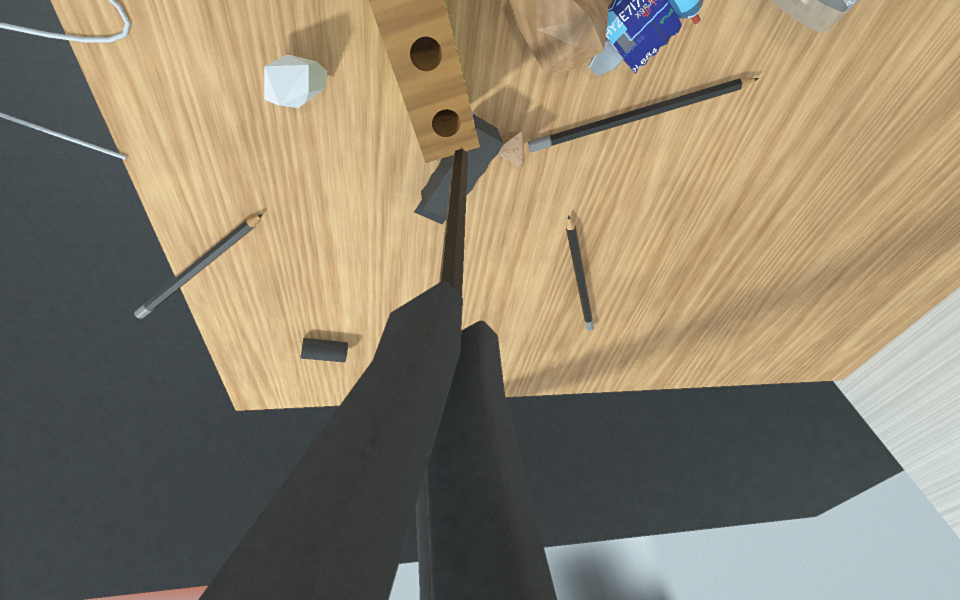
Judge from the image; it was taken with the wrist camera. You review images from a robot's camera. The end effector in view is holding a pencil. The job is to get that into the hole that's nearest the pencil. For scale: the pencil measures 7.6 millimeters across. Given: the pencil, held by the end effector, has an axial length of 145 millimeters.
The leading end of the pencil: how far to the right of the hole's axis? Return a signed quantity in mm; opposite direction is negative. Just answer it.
4.5

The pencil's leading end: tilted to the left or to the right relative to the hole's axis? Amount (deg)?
7° right

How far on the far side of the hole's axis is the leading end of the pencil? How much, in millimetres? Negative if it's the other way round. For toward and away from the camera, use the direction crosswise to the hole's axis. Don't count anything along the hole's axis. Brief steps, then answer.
Leading end at [461, 147], hole at [446, 123]
Gap along the axis ≈ 7.2 mm
Pushed straight in, it lands at [459, 140]
Its miss has a component of 19.8 px further from the camera
Scale that way ≈ 1.88 px/mm
Offset = 19.8 / 1.88 = 10.5 mm
=> 10.5

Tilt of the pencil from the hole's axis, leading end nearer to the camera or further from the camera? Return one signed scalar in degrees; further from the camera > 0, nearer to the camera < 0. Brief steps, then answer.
Leading end at [461, 147]
50 mm back along its center line: [457, 189]
If it were straight, that would be at [476, 205]
The difference has a component of 18.0 px nearer to the camera
At about 1.99 px/mm, that's 18.0 / 1.99 = 9.0 mm
Its back end leans asin(9.0 / 50) = 10° that way, so its leading end points further from the camera
=> 10
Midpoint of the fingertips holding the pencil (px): [444, 326]
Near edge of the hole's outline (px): [442, 109]
